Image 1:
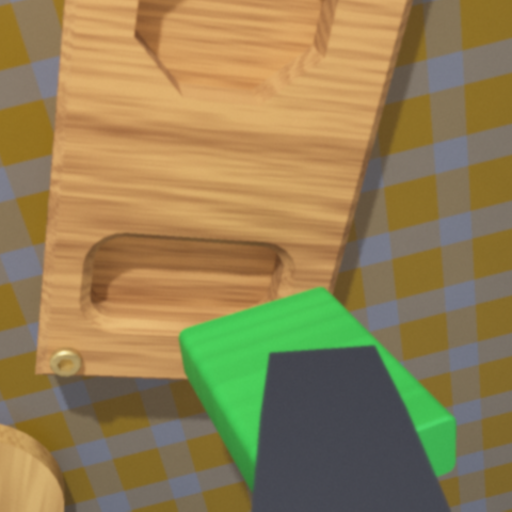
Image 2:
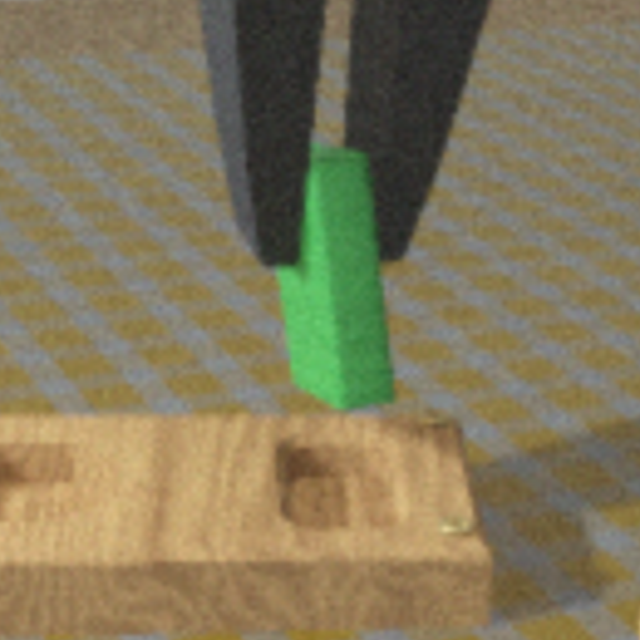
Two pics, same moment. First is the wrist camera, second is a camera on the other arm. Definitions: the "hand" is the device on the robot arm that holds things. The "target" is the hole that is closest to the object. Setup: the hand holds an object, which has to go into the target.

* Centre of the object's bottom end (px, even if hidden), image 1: (255, 330)
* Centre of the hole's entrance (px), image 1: (188, 288)
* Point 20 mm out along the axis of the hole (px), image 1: (203, 354)
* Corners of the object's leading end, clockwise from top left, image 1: (178, 330), (323, 285), (327, 330), (186, 375)
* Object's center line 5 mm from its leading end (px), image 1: (266, 344)
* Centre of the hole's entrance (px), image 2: (341, 477)
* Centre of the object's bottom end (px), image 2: (343, 392)
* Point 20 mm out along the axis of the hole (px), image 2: (339, 367)
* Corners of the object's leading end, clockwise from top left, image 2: (294, 384), (345, 375), (396, 402), (341, 411)
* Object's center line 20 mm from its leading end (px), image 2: (328, 275)
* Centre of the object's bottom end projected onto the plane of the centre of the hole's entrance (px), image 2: (344, 451)
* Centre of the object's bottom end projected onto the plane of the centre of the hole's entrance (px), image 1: (244, 296)
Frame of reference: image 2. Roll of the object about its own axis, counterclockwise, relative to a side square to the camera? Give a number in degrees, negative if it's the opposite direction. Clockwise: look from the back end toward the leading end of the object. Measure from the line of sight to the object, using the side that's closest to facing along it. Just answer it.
+16
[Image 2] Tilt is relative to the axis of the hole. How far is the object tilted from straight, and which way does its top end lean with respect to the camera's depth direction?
10 degrees, top end away from the camera
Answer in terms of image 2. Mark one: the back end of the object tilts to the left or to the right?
left
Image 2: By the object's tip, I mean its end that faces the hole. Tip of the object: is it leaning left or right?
Right.
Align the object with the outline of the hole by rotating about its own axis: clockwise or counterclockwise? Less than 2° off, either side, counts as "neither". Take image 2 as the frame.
Clockwise
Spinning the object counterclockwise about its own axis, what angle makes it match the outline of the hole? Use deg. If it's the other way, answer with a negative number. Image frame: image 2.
-16
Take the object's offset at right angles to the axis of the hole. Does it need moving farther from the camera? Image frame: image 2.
No.
